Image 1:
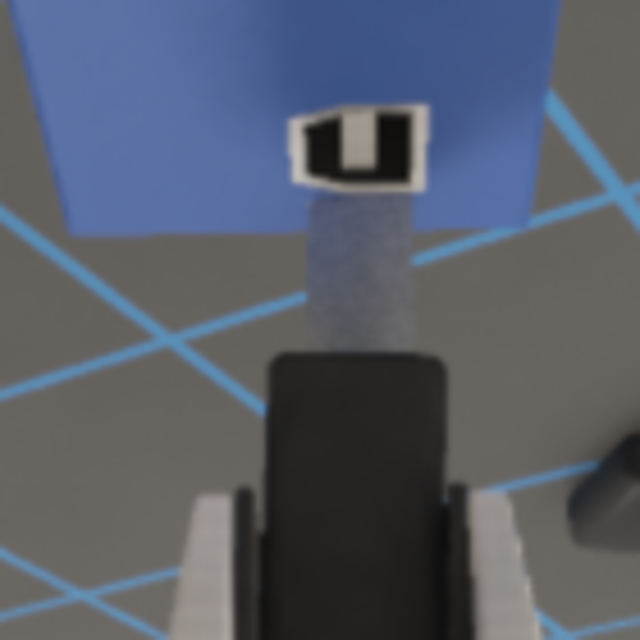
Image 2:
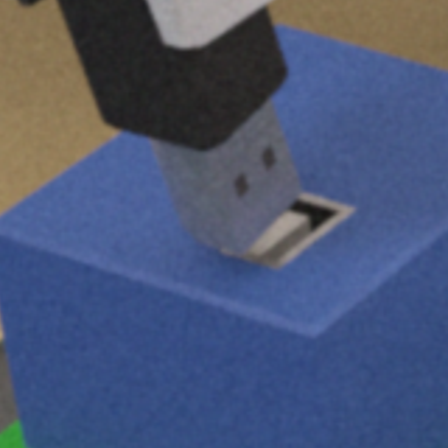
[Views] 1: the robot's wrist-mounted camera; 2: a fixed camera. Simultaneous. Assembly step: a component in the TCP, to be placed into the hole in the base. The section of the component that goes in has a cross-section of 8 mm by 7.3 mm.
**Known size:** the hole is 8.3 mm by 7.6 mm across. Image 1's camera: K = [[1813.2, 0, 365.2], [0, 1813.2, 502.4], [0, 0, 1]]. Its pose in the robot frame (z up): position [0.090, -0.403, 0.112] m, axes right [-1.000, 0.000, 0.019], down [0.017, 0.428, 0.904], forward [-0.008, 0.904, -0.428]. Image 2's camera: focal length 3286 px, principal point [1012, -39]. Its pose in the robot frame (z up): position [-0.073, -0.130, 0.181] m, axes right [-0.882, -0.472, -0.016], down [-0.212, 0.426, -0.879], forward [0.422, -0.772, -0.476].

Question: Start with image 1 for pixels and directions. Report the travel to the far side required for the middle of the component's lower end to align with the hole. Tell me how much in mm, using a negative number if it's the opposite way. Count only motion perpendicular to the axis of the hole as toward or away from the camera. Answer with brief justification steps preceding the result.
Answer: Image 1: tip at [361, 217], hole at [358, 149]
Image 2: tip at [238, 216], hole at [272, 225]
Let g be the gap along the axis, d the offset away from image 1's camera, and s the offset to the right in image 1
s ≈ 0.1 mm
In image 1 it looks 4.7 mm out along the axis: 0.81 g + 0.59 d = 4.7
In image 2 it looks 1.1 mm out along the axis: 0.85 g - 0.38 d - 0.36 s = 1.1
Solving: g = 3.0 mm, d = 3.8 mm
Final answer: -3.8
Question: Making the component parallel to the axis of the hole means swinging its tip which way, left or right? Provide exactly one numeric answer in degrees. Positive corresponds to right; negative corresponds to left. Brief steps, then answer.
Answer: Tip at [361, 217]
20 mm back along its center line: [355, 489]
If it were straight, that would be at [366, 470]
The difference has a component of 11.9 px left
At about 14.94 px/mm, that's 11.9 / 14.94 = 0.8 mm
Its tail end leans asin(0.8 / 20) = 2° that way, so its tip points right
Final answer: -2
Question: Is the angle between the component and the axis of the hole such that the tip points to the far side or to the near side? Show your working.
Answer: If it were straight, the component would be seen about 56° from end-on
It's seen about 66° from end-on
Its tail end leans 66 - 56 = 10° to the far side, so its tip points to the near side
Final answer: Near side
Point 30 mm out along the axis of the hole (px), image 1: [366, 543]
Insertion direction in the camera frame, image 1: [-0.02, -0.90, 0.43]
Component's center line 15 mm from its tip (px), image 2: [187, 70]
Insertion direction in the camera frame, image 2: [0.02, 0.88, 0.48]
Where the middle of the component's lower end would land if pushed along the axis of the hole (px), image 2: [243, 248]
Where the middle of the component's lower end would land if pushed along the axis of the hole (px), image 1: [360, 181]
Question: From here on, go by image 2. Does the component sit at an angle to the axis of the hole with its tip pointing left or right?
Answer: Right
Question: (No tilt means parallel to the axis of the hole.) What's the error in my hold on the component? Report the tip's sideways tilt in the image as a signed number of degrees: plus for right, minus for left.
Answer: 8°
